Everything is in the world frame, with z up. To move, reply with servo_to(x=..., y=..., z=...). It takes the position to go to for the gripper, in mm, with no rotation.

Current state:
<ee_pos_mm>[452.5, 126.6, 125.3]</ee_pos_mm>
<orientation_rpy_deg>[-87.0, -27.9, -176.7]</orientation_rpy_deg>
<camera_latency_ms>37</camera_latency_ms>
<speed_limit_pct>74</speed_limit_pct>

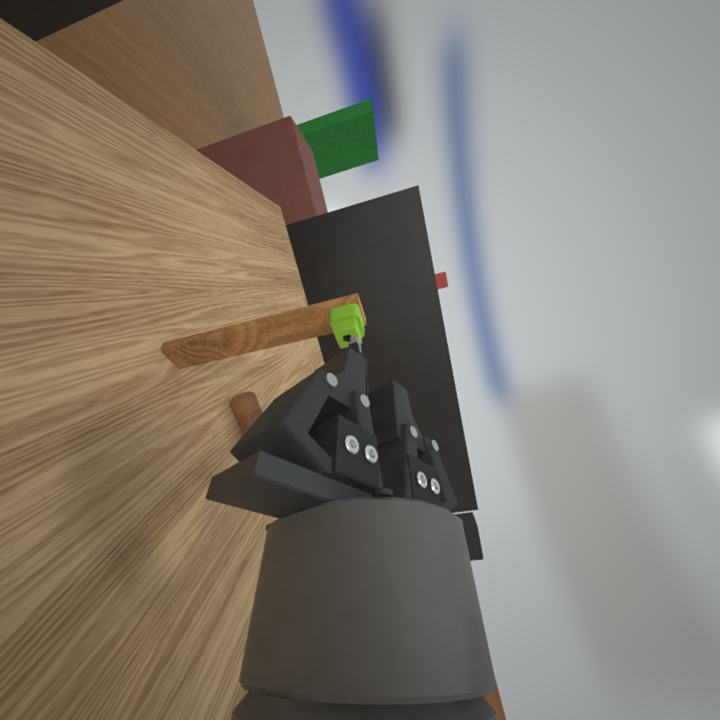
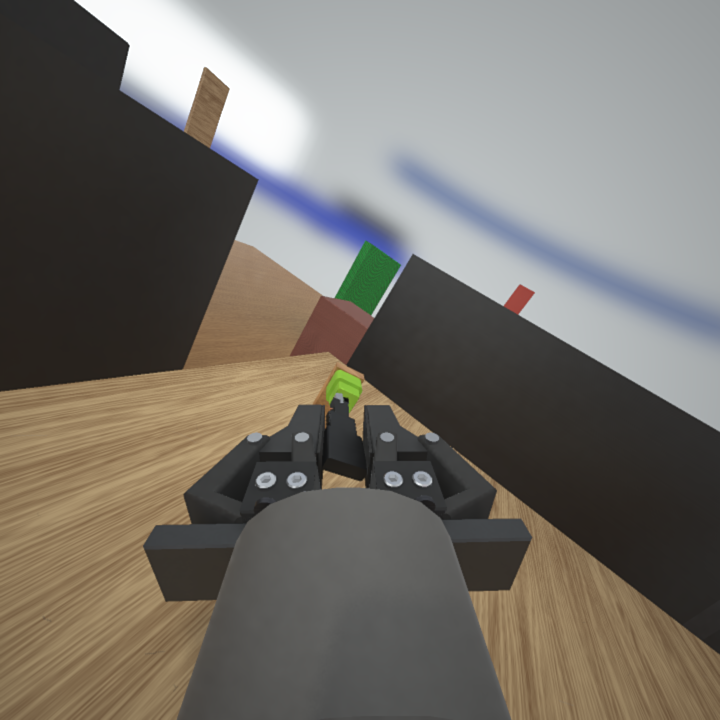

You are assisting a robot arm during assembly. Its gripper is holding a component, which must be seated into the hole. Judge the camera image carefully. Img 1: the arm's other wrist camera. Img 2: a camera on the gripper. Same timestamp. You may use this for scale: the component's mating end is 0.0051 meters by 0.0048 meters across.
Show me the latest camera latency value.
37 ms
